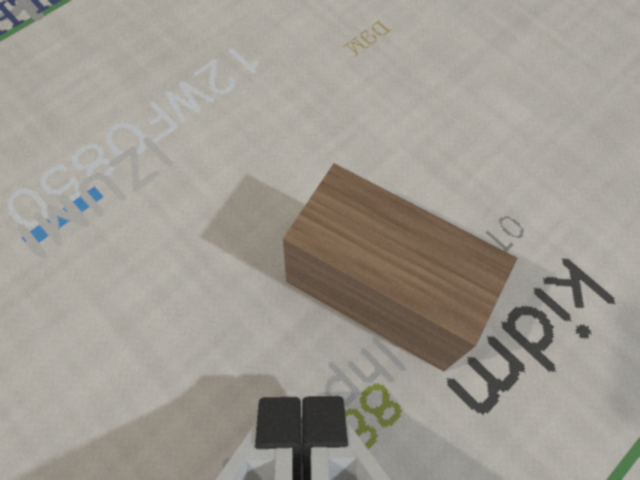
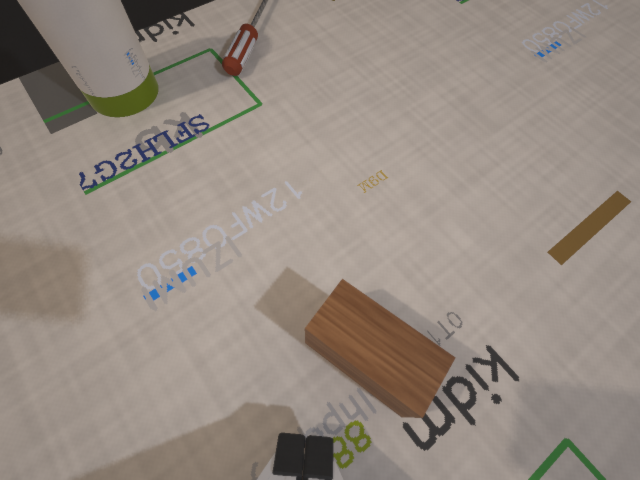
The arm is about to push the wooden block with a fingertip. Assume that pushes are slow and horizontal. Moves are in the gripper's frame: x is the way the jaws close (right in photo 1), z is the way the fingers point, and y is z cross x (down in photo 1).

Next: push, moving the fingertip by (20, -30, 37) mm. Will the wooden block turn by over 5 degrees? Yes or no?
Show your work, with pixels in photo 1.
The push goes from (301, 428) to (372, 242).
In photo 1, it goes mostly up.
The center of mass is at (390, 271).
The push's line passes left of the center of mass.
Pushing up, left of the center of mass, turns it clockwise.
Answer: Yes
